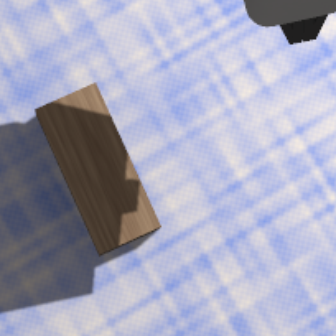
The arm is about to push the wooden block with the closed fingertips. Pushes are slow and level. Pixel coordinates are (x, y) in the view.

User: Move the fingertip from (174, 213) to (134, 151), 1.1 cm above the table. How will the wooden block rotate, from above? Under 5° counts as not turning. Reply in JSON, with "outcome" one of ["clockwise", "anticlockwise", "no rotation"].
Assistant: {"outcome": "no rotation"}
